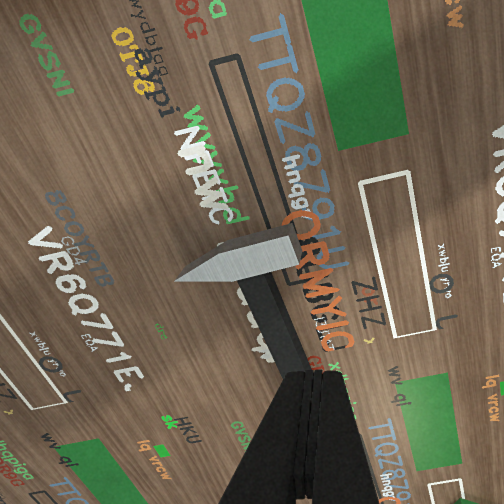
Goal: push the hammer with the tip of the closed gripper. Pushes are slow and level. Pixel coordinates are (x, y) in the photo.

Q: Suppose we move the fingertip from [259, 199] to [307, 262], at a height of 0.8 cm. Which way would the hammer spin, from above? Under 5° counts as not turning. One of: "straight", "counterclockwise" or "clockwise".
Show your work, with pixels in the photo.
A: In the photo, it goes mostly down.
The center of mass is at [254, 269].
The push's line passes right of the center of mass.
Pushing down, right of the center of mass, turns it clockwise.
Answer: clockwise
